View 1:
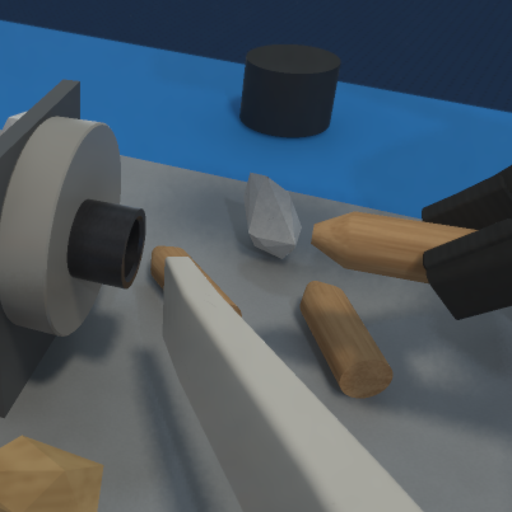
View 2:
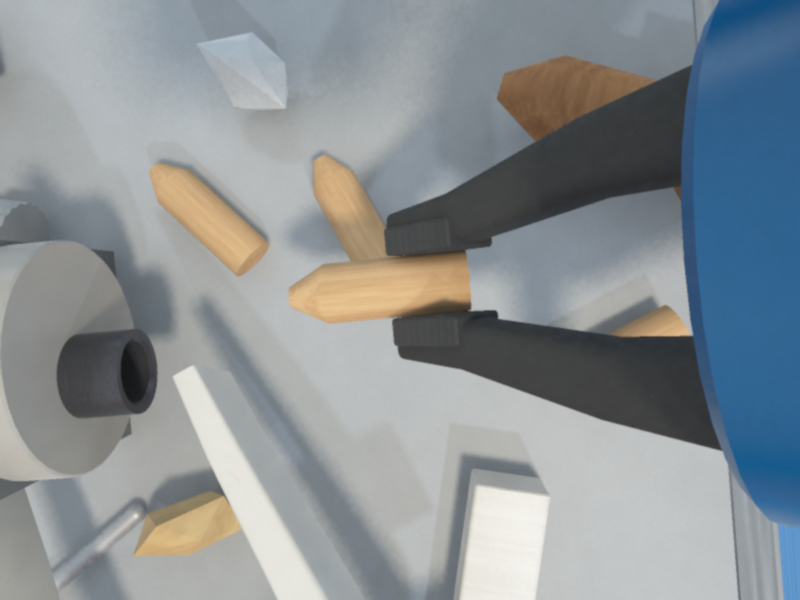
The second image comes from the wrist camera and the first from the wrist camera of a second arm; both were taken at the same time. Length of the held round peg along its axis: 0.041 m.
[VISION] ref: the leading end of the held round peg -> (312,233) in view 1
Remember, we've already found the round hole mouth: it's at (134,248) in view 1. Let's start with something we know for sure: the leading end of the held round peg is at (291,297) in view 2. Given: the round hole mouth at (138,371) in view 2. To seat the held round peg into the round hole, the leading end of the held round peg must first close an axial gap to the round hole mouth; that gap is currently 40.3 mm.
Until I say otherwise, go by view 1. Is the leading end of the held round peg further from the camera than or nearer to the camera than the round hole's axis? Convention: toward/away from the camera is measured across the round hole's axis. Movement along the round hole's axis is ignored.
Further

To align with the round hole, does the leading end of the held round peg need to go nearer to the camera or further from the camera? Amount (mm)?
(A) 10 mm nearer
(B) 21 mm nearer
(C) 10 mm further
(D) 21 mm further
A

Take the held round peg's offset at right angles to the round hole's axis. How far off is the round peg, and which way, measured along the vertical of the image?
12 mm toward the top
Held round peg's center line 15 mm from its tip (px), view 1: (379,245)
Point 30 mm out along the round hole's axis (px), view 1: (256,273)
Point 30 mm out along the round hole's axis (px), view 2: (259,361)
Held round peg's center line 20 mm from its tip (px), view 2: (376,289)
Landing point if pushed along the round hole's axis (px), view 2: (122,312)
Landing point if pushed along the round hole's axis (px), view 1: (151,205)

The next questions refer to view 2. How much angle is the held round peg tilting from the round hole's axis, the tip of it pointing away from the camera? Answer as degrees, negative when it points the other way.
0.5
